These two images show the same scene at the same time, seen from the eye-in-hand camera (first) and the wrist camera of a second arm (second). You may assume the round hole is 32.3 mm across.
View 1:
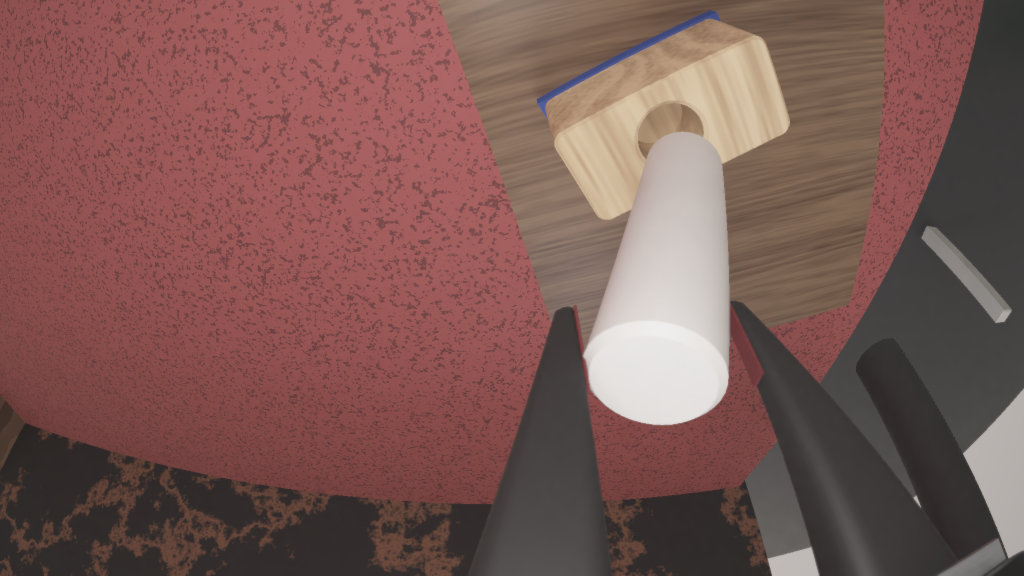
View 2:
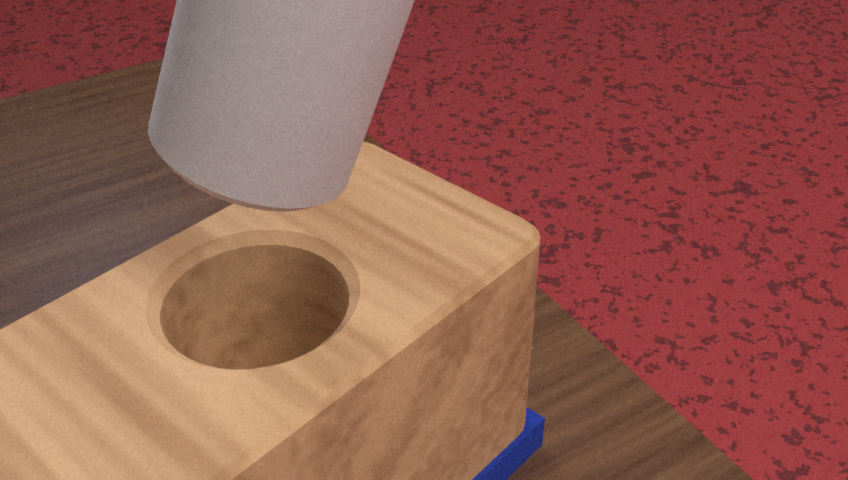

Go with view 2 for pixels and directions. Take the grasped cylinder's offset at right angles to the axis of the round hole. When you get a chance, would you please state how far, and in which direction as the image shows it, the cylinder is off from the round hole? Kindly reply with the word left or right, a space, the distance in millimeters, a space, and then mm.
right 2.4 mm

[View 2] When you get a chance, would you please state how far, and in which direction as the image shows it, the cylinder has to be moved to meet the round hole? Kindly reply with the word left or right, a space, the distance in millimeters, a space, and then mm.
left 2.4 mm

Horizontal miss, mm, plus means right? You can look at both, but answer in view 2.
2.4 mm

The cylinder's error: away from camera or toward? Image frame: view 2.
Away from the camera.

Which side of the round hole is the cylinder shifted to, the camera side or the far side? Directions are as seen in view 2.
The far side, 3.2 mm.

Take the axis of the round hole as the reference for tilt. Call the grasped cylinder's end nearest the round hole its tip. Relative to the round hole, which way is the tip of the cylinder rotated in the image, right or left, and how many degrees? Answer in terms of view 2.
Left, 22 degrees

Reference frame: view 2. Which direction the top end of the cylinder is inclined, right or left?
It is inclined to the right.
